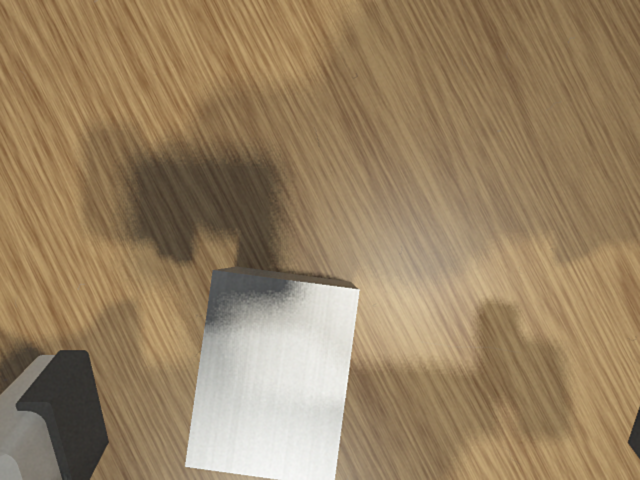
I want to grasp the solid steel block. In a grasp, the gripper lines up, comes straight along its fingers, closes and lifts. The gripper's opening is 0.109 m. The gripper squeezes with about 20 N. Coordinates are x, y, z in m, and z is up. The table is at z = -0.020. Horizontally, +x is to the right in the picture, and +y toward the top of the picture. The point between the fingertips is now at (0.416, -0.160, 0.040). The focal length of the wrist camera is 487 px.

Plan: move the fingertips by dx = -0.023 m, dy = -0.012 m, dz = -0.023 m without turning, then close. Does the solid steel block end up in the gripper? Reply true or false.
true

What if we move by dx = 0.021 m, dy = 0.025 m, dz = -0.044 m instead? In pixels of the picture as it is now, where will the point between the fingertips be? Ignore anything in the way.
(427, 269)

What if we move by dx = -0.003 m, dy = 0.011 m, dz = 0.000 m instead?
(356, 344)

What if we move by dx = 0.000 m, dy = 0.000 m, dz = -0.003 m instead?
(368, 393)

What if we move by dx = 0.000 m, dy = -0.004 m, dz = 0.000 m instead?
(370, 418)
